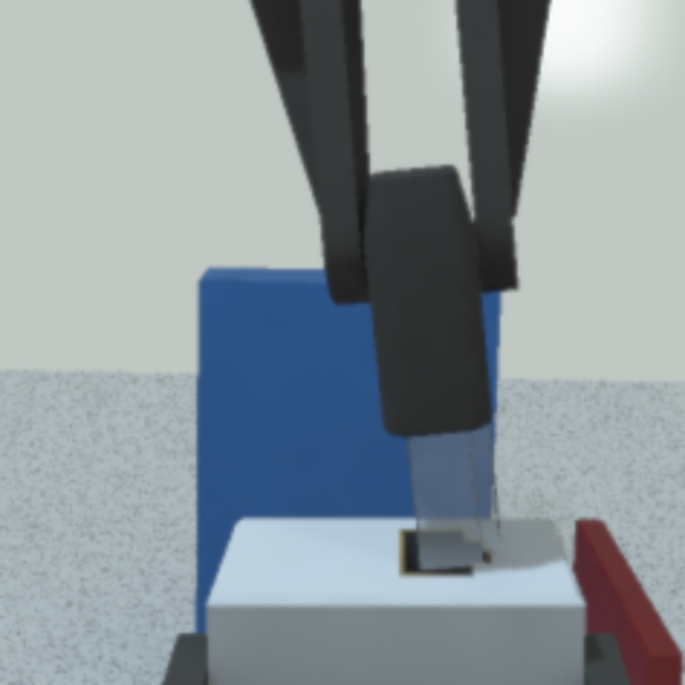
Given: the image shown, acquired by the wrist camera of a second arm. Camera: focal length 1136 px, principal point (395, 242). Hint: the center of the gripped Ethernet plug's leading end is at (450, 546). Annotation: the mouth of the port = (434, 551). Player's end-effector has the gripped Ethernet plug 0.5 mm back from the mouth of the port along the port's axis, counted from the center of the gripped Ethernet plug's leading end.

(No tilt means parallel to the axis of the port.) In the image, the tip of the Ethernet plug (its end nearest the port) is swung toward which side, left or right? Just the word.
right
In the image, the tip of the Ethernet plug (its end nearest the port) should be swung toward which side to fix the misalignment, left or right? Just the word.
left
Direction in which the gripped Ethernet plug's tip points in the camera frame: [0.10, 0.99, 0.14]
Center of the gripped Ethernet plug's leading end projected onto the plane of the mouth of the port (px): (450, 550)
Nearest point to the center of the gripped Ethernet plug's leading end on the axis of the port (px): (434, 547)
